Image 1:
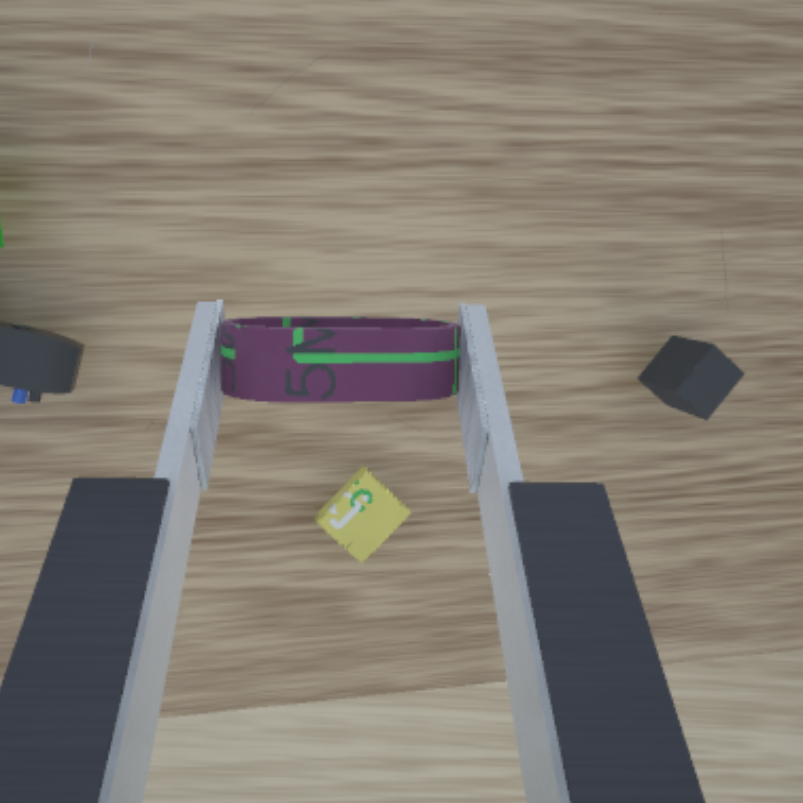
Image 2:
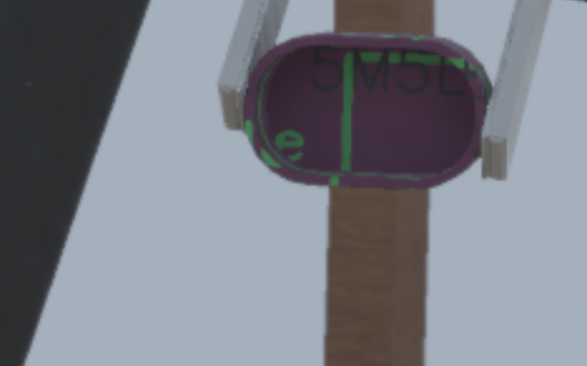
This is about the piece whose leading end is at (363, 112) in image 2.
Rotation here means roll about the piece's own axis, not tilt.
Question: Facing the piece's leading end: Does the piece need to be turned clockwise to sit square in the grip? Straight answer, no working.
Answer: Yes
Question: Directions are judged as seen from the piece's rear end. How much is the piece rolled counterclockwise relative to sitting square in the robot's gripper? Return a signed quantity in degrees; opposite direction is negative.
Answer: -9
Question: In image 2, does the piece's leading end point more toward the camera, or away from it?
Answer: Toward
